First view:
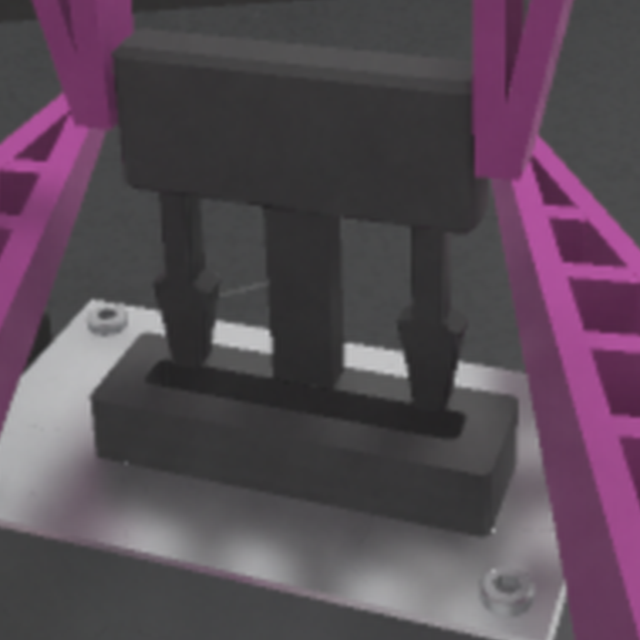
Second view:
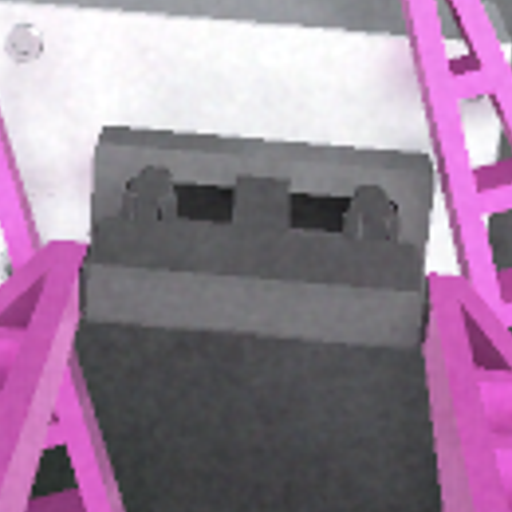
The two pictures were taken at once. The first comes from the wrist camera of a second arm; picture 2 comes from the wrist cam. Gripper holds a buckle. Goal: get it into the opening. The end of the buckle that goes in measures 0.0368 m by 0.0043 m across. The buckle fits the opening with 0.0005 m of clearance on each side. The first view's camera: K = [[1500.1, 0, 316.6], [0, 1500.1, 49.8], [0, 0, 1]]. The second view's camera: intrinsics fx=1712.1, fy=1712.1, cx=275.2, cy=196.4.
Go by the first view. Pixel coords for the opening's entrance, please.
[301, 397]
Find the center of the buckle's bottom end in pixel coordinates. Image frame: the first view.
[309, 377]
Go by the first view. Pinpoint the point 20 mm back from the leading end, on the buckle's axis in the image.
[302, 224]
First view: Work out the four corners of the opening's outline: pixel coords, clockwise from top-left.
[160, 357], [469, 413], [457, 441], [140, 382]
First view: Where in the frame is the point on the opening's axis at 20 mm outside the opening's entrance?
[294, 243]
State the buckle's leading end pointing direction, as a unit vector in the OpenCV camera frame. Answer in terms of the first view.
[0.04, 0.93, 0.38]
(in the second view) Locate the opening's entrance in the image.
[261, 207]
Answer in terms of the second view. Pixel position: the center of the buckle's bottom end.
[262, 190]
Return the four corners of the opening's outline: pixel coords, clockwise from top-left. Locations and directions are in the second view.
[126, 178], [399, 201], [395, 237], [124, 213]
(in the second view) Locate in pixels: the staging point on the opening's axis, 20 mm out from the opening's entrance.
[257, 263]
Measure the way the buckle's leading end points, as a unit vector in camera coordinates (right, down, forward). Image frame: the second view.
[0.02, -0.35, 0.94]
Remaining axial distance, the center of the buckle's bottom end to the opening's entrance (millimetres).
0.9 mm
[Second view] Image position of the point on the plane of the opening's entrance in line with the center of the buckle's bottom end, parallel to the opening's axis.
[262, 188]
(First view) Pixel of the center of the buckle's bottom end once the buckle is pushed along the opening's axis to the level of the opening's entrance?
[309, 383]
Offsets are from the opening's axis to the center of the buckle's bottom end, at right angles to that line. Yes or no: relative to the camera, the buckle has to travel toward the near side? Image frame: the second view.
No
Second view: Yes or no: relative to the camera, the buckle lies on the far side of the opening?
No
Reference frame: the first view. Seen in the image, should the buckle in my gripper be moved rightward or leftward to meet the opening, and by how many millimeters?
Leftward, 1.0 mm
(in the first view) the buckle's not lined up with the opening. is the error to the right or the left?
to the right
